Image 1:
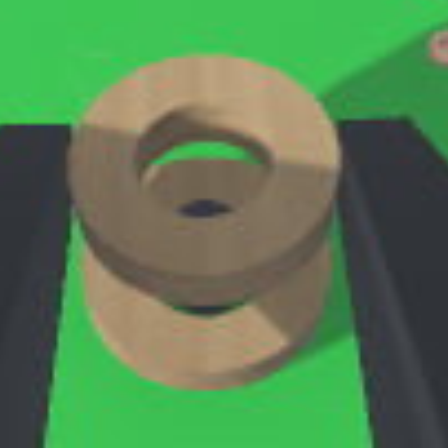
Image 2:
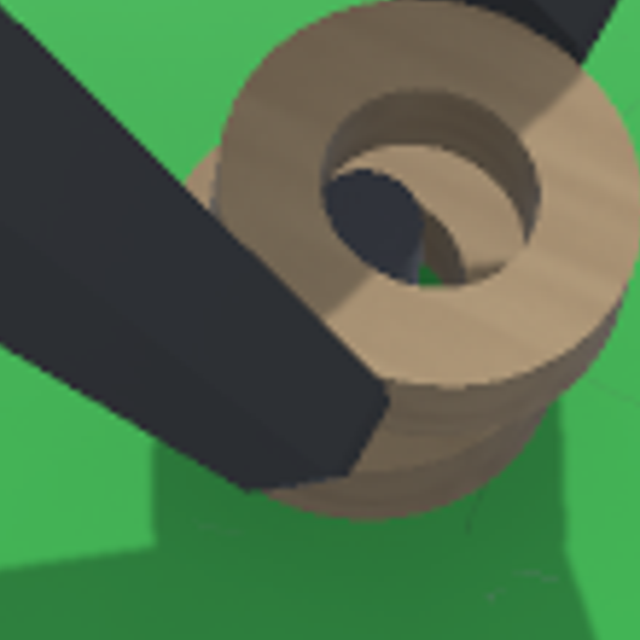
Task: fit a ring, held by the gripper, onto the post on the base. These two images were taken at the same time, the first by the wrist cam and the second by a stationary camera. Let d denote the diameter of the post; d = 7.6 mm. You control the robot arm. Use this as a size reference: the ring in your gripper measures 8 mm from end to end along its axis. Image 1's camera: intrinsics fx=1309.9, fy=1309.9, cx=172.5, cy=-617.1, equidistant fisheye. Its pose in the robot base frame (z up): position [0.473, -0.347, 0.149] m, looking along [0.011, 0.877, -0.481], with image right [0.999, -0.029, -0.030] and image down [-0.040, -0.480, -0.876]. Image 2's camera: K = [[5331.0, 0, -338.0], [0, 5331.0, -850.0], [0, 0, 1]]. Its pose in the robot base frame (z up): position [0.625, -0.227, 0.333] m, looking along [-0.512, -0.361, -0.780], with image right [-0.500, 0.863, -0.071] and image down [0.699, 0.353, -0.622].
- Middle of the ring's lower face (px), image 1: [205, 195]
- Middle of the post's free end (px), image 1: [205, 231]
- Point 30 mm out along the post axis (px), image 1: [201, 92]
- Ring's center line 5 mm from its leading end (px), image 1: [204, 172]
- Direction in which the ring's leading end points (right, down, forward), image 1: [0.05, 0.91, 0.42]
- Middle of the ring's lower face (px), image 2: [416, 242]
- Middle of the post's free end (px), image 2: [364, 222]
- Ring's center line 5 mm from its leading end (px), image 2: [425, 207]
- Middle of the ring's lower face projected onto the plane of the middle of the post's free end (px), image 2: [416, 250]
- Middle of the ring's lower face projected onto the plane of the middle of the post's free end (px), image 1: [206, 199]
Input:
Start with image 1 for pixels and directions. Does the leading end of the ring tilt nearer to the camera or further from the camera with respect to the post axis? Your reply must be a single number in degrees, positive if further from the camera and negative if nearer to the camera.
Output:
-3.7
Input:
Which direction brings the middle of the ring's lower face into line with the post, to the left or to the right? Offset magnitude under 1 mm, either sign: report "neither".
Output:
neither
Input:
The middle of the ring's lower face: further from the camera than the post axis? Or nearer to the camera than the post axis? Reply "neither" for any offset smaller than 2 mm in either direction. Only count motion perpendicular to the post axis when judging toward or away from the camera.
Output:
Further
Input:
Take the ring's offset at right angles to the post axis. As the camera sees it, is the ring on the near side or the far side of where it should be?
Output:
the far side
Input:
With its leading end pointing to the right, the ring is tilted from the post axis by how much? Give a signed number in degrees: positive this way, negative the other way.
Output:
1.1
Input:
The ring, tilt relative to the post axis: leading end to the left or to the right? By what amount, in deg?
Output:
Right, 1.1°
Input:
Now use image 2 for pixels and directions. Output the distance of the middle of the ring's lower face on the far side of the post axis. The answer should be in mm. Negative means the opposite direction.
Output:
-1.6
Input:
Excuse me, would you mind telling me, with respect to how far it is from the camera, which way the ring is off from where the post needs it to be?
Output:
Too near the camera
